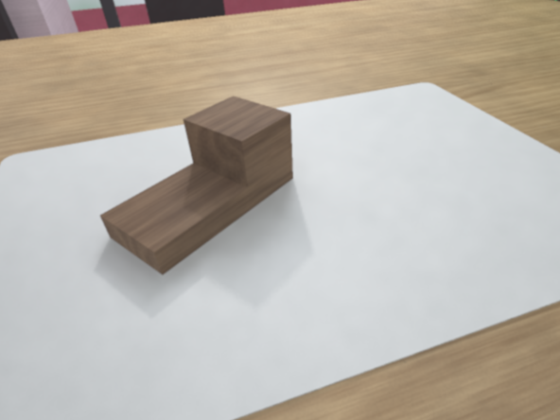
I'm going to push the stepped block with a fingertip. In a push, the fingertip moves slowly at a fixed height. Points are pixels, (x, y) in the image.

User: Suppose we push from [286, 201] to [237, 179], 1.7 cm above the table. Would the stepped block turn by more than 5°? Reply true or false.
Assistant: false
